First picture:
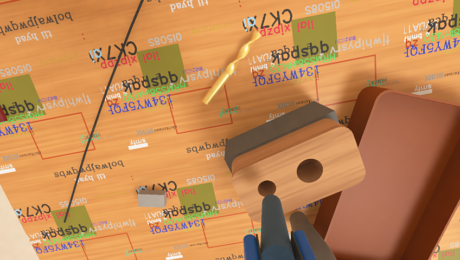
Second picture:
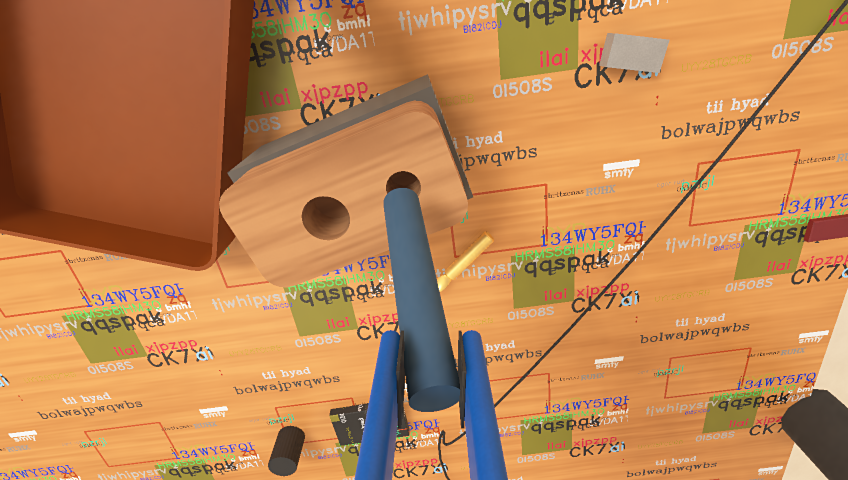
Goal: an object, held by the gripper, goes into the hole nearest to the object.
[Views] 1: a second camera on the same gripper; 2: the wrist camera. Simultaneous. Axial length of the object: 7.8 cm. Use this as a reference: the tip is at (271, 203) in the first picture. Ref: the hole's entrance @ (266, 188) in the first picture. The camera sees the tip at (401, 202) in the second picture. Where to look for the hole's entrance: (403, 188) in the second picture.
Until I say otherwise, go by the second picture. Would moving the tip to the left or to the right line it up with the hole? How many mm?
Right, 0.5 mm

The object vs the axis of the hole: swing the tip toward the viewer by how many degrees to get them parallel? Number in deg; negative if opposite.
-17

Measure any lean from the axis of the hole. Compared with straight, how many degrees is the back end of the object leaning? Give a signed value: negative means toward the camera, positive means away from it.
+17°

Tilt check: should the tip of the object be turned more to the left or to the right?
right

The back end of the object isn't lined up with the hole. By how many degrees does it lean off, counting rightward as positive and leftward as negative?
+9°

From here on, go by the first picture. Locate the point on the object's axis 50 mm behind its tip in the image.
(274, 232)

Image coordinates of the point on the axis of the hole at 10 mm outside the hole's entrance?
(268, 195)

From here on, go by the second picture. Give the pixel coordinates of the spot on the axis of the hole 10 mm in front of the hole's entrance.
(402, 196)

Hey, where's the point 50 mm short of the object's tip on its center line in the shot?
(419, 308)

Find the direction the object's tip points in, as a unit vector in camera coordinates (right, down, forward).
[-0.16, -0.69, 0.71]

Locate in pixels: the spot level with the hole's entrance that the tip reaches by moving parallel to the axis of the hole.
(402, 185)

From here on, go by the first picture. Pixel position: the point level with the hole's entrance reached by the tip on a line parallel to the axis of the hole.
(267, 189)
